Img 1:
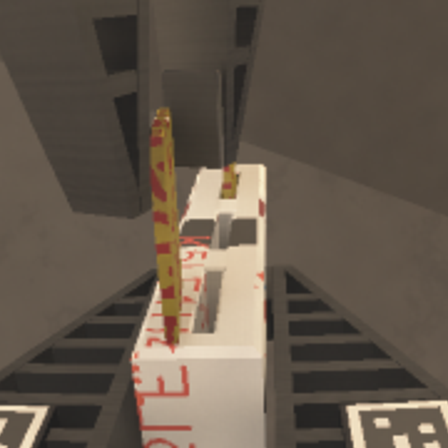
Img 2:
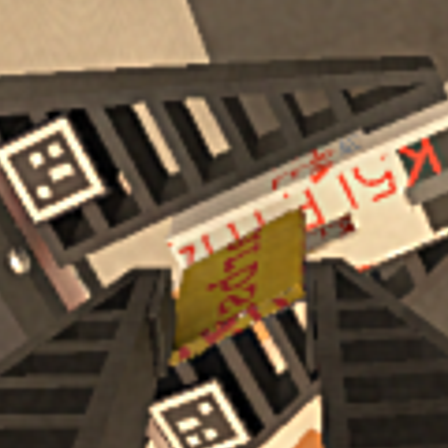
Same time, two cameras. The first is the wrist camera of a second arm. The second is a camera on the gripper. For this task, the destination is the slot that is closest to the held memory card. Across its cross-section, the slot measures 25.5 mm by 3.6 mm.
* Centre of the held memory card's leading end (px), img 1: (175, 310)
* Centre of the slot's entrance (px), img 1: (208, 296)
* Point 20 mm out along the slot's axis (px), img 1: (201, 186)
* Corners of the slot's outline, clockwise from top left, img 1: (204, 268), (223, 268), (213, 331), (191, 331)
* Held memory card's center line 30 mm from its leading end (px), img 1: (160, 133)
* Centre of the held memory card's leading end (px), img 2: (243, 241)
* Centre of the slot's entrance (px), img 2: (287, 251)
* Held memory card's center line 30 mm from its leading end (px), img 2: (234, 320)
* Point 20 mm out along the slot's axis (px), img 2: (286, 301)
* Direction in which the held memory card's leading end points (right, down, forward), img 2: [-0.04, -0.37, 0.93]
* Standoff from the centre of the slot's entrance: 0.4 mm
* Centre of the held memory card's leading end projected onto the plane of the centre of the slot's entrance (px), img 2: (243, 240)
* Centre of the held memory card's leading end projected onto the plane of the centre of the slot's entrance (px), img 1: (175, 312)
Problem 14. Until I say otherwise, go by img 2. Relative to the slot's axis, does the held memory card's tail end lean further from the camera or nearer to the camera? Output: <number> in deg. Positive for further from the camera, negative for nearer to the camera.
0
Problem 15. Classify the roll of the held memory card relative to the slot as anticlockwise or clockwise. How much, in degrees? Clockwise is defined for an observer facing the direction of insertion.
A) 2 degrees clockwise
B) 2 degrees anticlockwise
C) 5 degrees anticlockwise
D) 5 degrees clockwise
C
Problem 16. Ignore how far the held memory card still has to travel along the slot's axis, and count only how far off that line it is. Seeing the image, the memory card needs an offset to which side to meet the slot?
The right
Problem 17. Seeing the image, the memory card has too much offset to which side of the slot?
The left
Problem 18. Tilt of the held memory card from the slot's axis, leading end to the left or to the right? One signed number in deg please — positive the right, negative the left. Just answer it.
0
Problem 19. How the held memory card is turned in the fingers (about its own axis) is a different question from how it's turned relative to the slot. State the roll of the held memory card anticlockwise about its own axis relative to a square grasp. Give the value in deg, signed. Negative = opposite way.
27
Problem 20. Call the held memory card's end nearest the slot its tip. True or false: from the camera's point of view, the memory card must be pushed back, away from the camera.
True
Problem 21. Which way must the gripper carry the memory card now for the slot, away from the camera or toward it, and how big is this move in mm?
Away from the camera, 1.6 mm.
